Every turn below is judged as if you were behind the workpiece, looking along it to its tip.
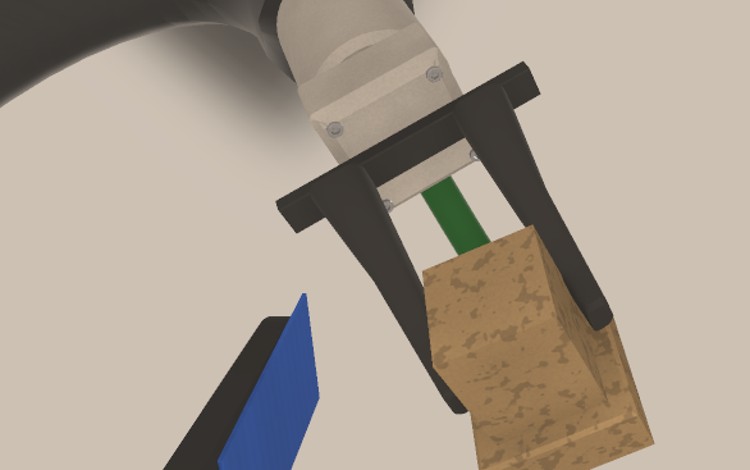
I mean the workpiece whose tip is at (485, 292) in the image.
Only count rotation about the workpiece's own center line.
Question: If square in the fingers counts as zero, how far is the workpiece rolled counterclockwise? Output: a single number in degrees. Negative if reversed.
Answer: 14
